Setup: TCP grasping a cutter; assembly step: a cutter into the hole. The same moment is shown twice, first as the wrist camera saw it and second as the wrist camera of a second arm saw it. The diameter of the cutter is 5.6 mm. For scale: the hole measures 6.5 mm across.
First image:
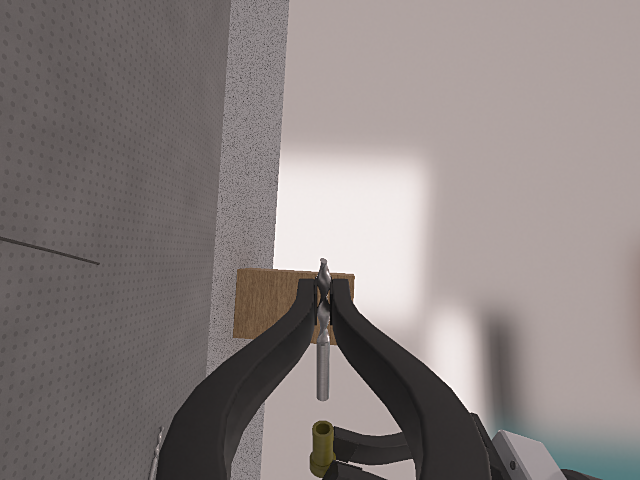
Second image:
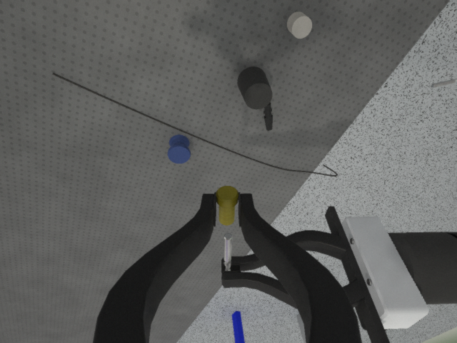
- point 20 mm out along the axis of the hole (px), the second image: x=226, y=237
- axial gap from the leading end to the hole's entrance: 18.6 mm
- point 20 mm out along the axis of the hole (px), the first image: x=322, y=393
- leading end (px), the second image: x=228, y=236
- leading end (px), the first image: x=322, y=397
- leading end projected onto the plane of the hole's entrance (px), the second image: x=228, y=218
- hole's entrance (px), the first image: x=322, y=428
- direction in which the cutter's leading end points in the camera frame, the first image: [0.00, 0.94, 0.34]
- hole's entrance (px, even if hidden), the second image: x=226, y=218
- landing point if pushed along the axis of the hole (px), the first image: x=322, y=430
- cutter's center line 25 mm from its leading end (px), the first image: x=323, y=349
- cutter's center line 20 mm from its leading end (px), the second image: x=227, y=252
